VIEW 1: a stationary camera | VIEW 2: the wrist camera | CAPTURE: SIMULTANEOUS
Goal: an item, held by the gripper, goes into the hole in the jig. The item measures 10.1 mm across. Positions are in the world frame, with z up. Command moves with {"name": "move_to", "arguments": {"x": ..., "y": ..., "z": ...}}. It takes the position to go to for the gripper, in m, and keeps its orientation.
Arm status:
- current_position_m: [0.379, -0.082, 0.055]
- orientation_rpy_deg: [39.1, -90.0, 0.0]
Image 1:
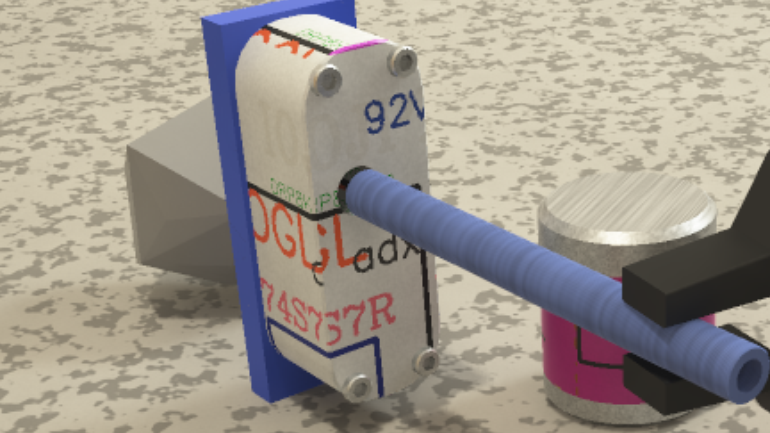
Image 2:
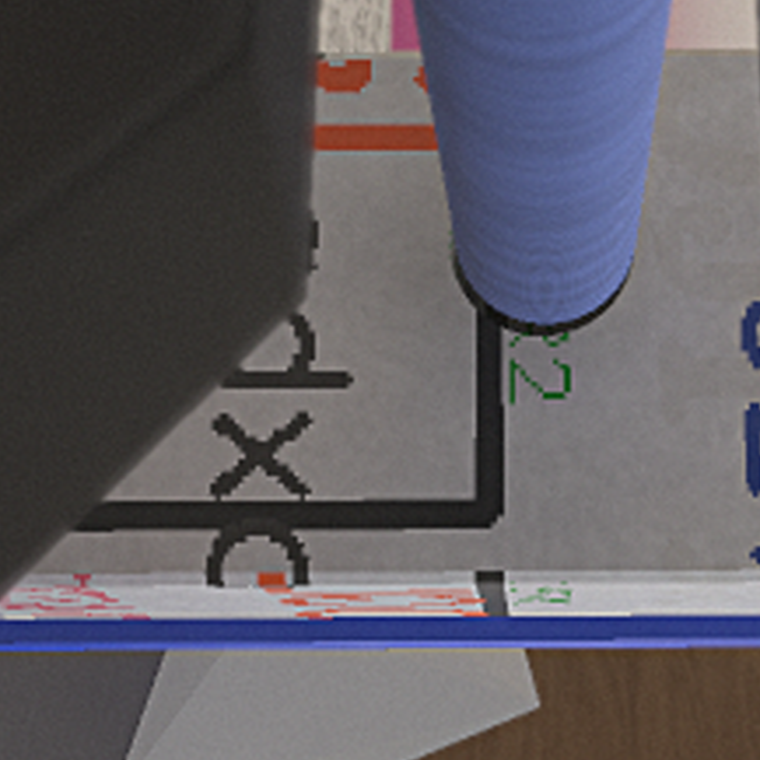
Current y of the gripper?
-0.082

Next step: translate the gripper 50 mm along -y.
{"name": "move_to", "arguments": {"x": 0.379, "y": -0.132, "z": 0.055}}
